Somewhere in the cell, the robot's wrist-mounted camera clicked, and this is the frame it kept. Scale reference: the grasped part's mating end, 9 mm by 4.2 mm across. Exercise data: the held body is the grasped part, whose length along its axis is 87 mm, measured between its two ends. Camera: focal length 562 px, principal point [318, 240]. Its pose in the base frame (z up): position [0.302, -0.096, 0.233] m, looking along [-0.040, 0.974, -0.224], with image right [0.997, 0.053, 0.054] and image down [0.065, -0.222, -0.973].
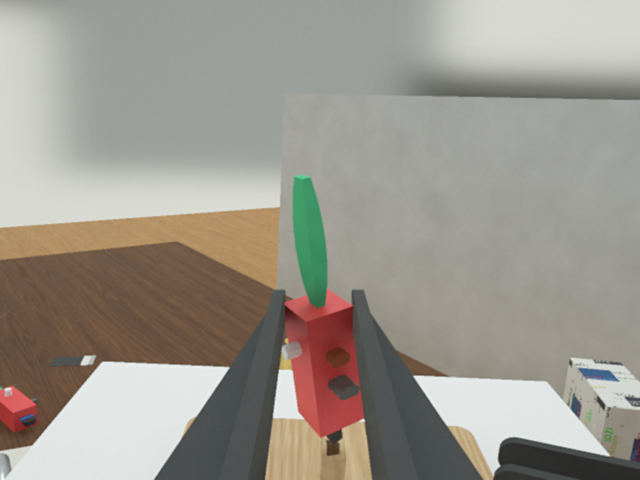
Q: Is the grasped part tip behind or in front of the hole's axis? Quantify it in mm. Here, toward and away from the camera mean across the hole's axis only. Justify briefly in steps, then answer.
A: Lower end at [332, 435], hole at [333, 447]
Gap along the axis ≈ 5.9 mm
Pushed straight in, it lands at [331, 451]
Its miss has a component of 3.7 px toward the viewer
Scale that way ≈ 1.77 px/mm
Offset = 3.7 / 1.77 = 2.1 mm
So: 2.1 mm in front
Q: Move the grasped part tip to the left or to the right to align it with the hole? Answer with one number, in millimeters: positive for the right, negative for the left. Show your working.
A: Lower end at [332, 435], hole at [333, 447]
Gap along the axis ≈ 5.9 mm
Pushed straight in, it lands at [331, 451]
Its miss has a component of 1.3 px to the left
Scale that way ≈ 3.02 px/mm
Offset = 1.3 / 3.02 = 0.4 mm
So: 0.4
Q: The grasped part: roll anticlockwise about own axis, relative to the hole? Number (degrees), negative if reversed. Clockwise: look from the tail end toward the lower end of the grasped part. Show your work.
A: Across its lower end, its midline runs from [327, 438] to [338, 433]
Matched to the hole, that would run from [326, 436] to [339, 435]
So it's rolled about 27° anticlockwise
So: 27
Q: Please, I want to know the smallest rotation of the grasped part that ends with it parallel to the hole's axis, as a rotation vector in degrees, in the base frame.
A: [-7, 9, 0]
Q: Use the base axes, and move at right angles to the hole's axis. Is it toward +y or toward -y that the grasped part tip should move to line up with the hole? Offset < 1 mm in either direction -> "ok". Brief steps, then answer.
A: Move to the right ≈ 0.4 mm, along [1.00, -0.01, 0.00]
Move away from the viewer ≈ 2.1 mm, along [0.01, 1.00, 0.00]
y: 0.4 × -0.01 + 2.1 × 1.0 = 2.1 mm
So: +y
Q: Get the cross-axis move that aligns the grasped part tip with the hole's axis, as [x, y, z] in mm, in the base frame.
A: [0.5, 2.1, 0.0]
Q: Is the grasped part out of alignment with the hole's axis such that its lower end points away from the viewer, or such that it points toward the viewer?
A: away
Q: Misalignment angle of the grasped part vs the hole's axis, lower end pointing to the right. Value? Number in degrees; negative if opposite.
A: 9
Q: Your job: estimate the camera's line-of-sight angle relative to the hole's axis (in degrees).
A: 57
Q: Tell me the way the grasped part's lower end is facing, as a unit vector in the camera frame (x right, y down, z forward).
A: [0.11, 0.94, 0.33]
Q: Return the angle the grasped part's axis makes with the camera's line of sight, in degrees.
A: 52
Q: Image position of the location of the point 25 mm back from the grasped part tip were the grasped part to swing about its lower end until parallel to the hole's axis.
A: [337, 365]
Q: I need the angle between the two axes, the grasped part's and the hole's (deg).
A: 11
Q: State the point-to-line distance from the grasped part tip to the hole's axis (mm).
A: 2.1
